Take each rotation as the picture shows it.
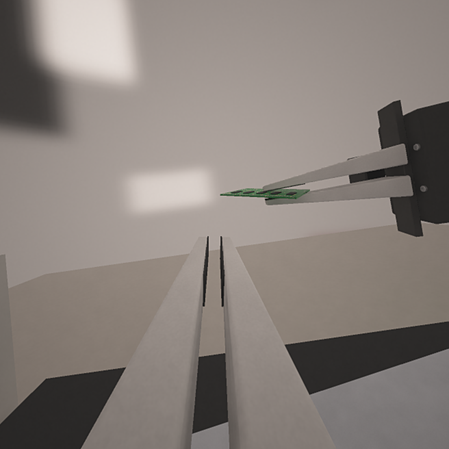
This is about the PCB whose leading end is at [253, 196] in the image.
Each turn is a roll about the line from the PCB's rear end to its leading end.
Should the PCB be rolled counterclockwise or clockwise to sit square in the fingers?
counterclockwise
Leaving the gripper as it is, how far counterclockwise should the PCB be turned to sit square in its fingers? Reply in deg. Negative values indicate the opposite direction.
11
